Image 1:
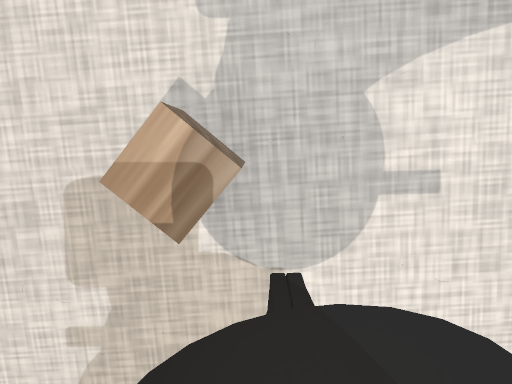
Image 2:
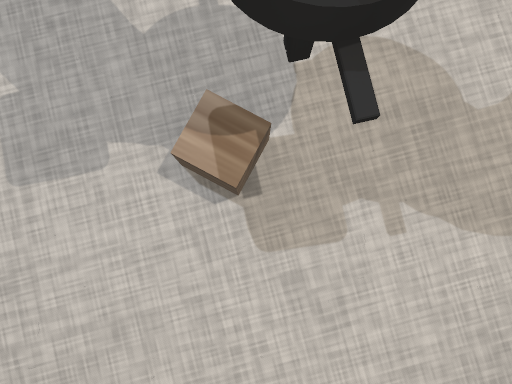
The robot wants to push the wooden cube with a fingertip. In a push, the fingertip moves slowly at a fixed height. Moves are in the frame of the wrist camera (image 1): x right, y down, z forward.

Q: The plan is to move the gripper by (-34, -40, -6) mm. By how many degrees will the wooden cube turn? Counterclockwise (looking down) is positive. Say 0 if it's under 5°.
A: 0
